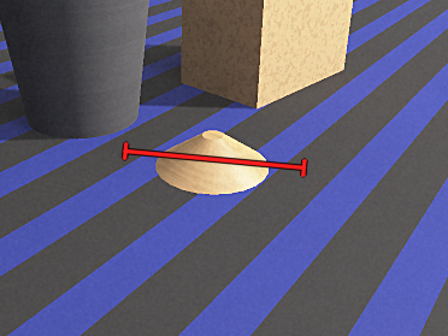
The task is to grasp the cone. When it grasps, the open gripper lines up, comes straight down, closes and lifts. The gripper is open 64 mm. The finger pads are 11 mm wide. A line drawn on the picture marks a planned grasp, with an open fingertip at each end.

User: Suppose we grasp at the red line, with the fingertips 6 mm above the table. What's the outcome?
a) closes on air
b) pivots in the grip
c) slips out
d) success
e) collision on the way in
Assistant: c
